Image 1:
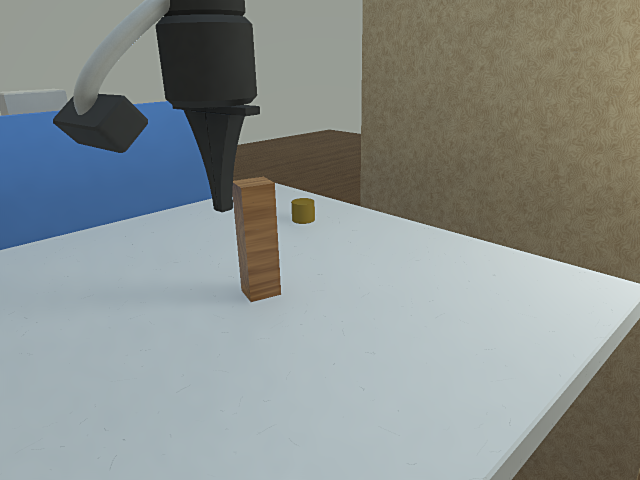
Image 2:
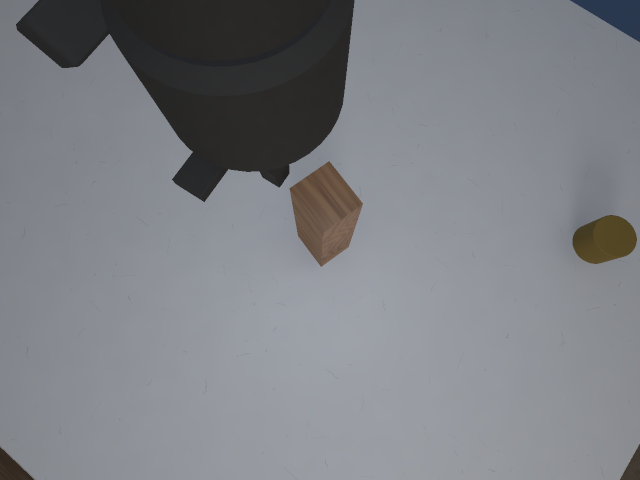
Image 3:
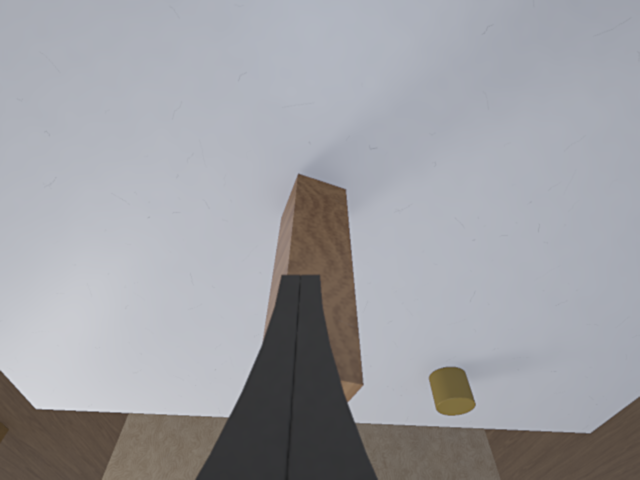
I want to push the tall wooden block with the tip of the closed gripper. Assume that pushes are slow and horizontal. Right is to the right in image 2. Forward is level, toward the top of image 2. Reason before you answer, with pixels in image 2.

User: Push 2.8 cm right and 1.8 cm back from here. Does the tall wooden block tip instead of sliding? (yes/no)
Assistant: Center of mass: [324, 222]
Path: [276, 175] to [323, 204]
The push is 9.3 cm up, and the edge of the base is 1.8 cm past the center of mass.
Tipping takes table friction over about 0.2, and most tables have more.
Answer: yes
